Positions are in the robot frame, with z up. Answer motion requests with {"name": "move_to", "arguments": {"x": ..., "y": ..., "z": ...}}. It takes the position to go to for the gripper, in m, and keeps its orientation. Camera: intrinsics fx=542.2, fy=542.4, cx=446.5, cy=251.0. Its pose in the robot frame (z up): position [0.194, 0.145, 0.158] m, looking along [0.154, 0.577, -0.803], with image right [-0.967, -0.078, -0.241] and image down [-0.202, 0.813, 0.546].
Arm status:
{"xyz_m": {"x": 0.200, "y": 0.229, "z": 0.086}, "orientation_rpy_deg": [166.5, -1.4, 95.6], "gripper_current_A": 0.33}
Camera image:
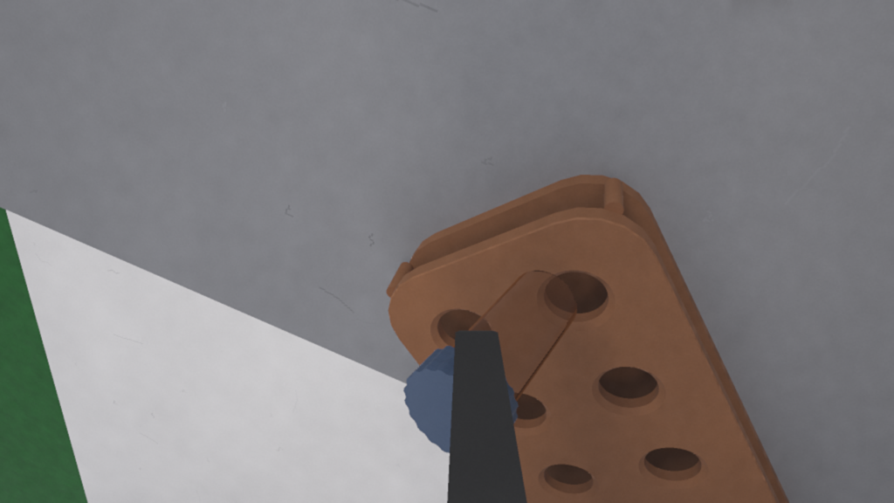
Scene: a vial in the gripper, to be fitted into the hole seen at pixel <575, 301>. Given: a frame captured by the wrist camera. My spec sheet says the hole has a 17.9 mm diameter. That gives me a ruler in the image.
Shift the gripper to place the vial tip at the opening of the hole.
{"name": "move_to", "arguments": {"x": 0.191, "y": 0.240, "z": 0.070}}
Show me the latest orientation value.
[166.5, -1.4, 95.6]
